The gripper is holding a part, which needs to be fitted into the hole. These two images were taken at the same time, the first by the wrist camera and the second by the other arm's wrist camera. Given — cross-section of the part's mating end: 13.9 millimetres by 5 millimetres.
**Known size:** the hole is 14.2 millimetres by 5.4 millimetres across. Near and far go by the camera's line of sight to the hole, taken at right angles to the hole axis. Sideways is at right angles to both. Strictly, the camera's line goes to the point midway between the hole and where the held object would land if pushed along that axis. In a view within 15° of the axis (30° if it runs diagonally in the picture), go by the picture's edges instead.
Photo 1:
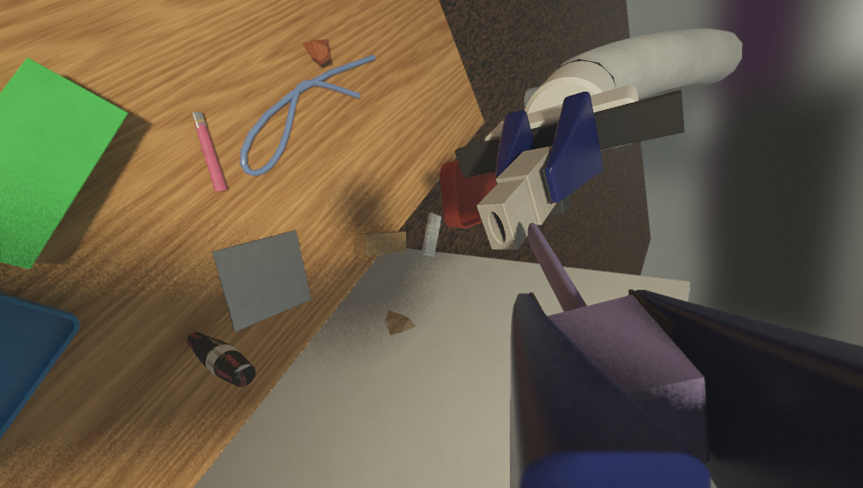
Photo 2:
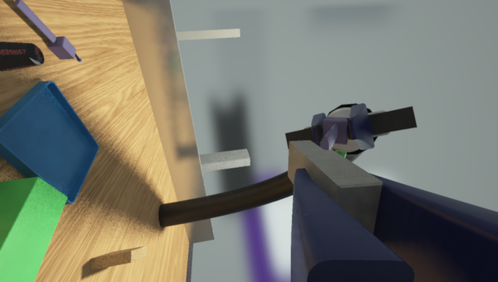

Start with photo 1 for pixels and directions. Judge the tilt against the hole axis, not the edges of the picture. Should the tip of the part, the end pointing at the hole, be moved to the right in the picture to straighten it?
Yes
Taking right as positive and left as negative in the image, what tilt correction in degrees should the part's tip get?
21°
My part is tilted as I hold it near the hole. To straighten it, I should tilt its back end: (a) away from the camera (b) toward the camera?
a
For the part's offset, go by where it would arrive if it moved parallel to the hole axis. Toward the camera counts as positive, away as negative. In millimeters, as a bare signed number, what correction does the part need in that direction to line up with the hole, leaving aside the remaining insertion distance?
-8
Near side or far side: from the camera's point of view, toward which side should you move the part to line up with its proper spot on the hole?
Far side
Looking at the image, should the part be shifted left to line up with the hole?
Yes
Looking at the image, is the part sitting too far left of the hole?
No
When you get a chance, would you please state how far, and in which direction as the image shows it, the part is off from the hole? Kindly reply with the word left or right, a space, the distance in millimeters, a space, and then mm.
right 14 mm
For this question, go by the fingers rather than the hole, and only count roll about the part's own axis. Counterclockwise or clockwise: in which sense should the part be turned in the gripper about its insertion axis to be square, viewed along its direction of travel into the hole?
Clockwise
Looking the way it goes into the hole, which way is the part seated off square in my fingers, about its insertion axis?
Counterclockwise
